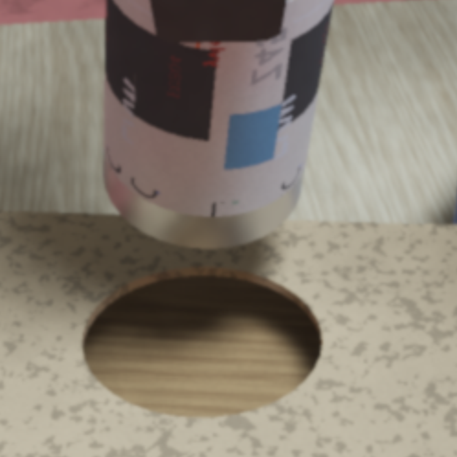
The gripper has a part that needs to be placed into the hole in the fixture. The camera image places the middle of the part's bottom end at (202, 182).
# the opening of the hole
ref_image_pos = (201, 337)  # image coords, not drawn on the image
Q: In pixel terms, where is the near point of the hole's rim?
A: (202, 417)
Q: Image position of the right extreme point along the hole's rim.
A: (322, 335)
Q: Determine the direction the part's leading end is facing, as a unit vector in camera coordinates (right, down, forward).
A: [-0.04, 0.63, 0.78]
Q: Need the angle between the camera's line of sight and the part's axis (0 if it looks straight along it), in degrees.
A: 45
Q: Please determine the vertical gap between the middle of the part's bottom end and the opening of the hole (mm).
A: 19
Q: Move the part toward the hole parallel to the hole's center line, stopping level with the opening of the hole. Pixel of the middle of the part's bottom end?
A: (203, 264)
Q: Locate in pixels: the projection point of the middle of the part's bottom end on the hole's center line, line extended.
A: (200, 252)
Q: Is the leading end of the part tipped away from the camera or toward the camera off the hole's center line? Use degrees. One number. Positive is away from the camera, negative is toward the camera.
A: 12
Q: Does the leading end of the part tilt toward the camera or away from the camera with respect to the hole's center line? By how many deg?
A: 12° away
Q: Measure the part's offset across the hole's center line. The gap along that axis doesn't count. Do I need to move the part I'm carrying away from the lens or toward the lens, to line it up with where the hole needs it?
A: I need to move it toward the lens.
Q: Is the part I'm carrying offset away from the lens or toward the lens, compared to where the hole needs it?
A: It's offset away from the lens.
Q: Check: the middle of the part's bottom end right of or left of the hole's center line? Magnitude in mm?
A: 0 mm
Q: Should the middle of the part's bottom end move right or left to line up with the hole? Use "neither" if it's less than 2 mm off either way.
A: neither
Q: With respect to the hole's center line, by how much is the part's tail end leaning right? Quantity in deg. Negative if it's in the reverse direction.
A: 4
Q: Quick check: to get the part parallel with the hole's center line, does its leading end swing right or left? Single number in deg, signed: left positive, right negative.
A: -4
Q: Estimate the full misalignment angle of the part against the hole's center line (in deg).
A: 13
